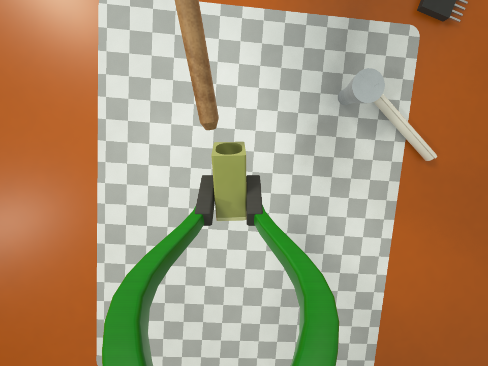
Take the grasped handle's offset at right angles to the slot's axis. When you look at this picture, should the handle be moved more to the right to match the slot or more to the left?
right
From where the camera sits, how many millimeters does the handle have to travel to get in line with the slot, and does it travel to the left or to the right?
8.4 mm, to the right
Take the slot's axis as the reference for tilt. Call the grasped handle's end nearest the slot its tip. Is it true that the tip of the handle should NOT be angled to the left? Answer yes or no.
no
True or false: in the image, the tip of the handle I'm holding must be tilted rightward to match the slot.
False
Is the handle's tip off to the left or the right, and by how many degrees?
The right, 7°
